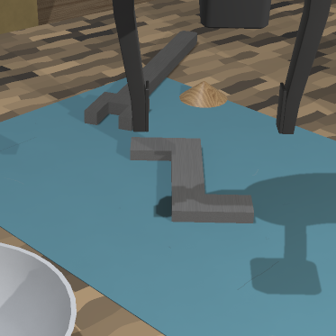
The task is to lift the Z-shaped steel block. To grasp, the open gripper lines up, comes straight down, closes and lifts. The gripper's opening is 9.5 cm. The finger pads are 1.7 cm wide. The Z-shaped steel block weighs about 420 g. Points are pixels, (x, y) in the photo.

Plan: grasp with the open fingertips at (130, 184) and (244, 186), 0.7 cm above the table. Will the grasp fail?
No
